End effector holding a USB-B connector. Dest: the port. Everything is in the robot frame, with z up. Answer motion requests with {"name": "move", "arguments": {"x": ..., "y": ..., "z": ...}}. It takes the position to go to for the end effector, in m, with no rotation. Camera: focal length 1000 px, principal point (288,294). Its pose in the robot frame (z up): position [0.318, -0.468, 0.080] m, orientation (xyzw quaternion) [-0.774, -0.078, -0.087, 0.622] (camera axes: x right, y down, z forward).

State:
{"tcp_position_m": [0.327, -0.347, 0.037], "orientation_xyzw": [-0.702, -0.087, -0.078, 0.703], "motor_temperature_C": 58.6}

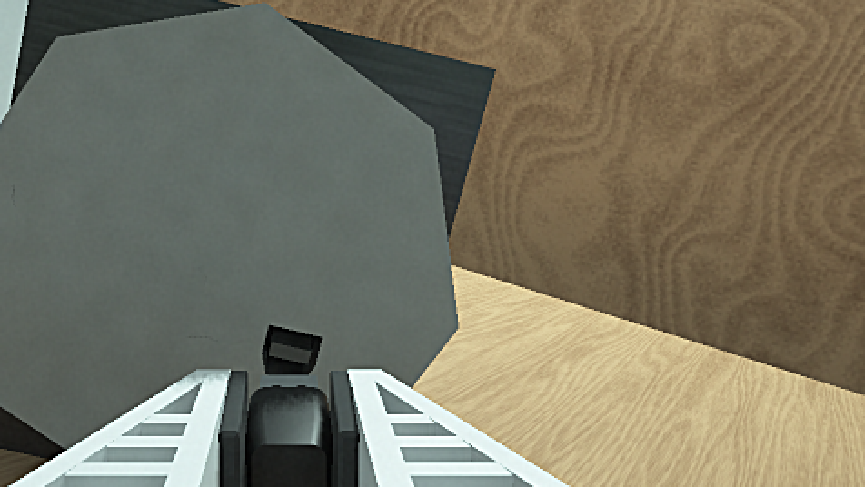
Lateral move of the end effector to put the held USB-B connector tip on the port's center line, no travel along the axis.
{"name": "move", "arguments": {"x": 0.327, "y": -0.347, "z": 0.040}}
